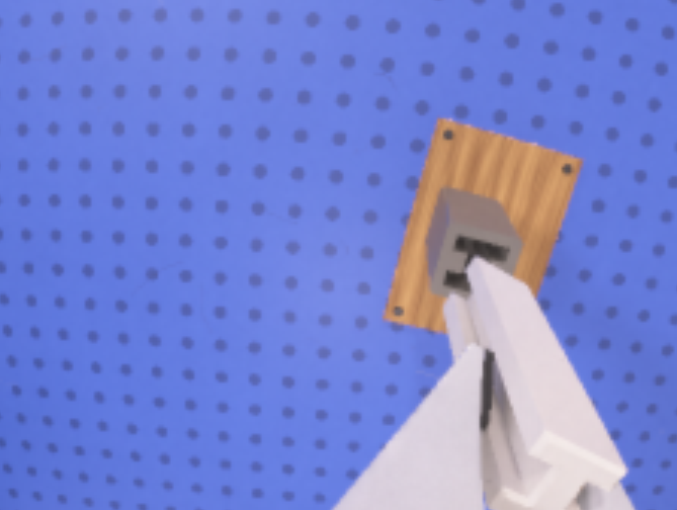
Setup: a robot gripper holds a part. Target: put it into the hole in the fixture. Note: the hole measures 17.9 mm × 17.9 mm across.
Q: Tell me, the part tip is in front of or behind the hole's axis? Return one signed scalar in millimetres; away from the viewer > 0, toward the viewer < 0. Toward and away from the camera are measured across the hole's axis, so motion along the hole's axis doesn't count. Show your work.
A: Tip at [484, 294], hole at [476, 266]
Gap along the axis ≈ 30.0 mm
Pushed straight in, it lands at [475, 264]
Its miss has a component of 3.2 px toward the viewer
Scale that way ≈ 2.91 px/mm
Offset = 3.2 / 2.91 = 1.1 mm
Answer: -1.1
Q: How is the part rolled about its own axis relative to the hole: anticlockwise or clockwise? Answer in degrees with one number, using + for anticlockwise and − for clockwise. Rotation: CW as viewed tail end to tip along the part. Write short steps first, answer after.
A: Across its tip, its midline runs from [470, 316] to [499, 272]
Matched to the hole, that would run from [476, 318] to [492, 269]
So it's rolled about 16° clockwise
Answer: -16
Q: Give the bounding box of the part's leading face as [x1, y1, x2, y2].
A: [450, 260, 518, 327]
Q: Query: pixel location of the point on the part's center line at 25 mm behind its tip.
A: [497, 328]
